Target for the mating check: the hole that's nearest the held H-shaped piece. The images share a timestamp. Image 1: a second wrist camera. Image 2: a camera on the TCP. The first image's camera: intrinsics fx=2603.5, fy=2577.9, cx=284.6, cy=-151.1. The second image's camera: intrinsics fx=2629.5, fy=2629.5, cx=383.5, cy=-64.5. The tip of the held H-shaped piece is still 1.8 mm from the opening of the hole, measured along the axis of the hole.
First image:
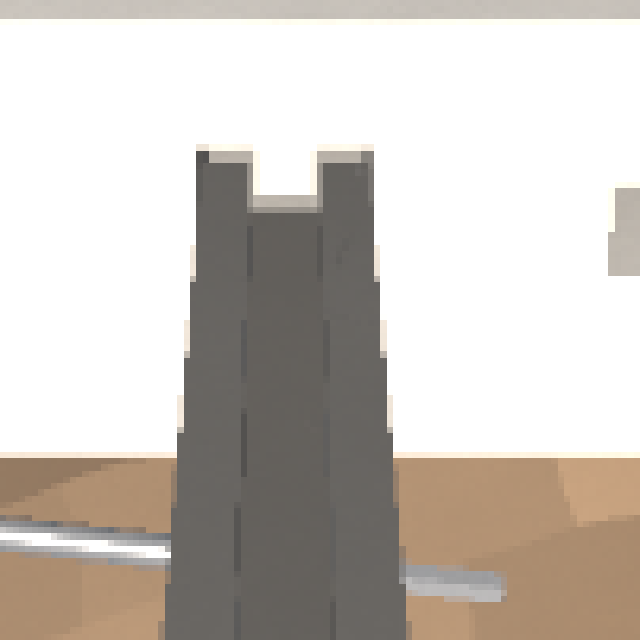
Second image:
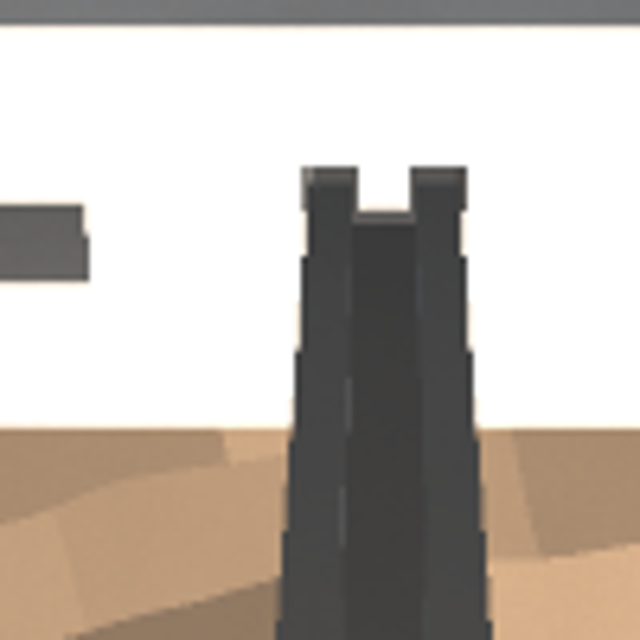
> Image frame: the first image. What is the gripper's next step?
It's lined up and straight, so push it straight in.
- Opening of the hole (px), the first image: (285,231)
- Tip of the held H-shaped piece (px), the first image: (285,241)
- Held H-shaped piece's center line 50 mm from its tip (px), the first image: (285,610)
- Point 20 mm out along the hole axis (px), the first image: (285,351)
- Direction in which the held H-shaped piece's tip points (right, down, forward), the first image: [0.00, -0.26, 0.97]
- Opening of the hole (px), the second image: (383,243)
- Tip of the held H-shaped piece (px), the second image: (383,252)
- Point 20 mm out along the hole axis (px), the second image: (383,355)
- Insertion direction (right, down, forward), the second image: [0.00, -0.30, 0.95]
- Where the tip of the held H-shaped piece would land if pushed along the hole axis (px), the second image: (383,243)
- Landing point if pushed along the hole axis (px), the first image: (285,231)
